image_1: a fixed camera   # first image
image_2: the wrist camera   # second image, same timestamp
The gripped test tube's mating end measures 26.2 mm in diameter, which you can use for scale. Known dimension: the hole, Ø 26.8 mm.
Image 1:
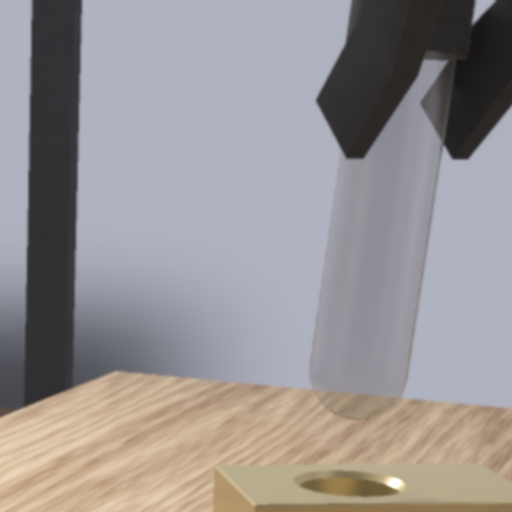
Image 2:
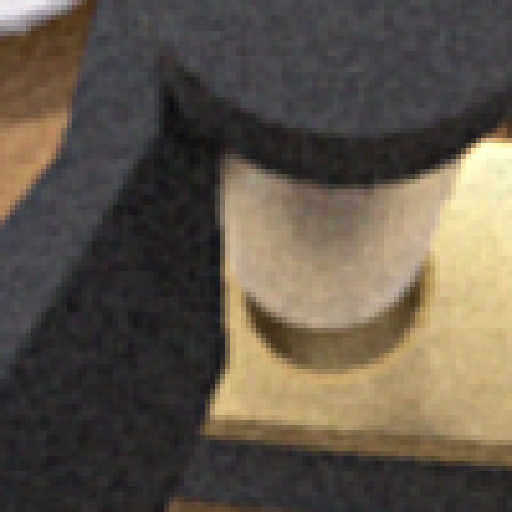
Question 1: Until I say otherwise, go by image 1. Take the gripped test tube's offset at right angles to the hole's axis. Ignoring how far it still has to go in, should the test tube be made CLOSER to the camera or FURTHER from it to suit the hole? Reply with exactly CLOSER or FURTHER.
CLOSER
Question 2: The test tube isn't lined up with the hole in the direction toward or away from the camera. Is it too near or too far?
Too far
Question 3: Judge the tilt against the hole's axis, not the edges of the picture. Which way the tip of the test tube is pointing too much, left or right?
It points too much to the left.
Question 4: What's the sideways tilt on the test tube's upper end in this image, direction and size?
Right, 5°
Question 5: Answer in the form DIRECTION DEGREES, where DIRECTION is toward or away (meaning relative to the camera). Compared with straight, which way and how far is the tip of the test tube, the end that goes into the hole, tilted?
toward 3
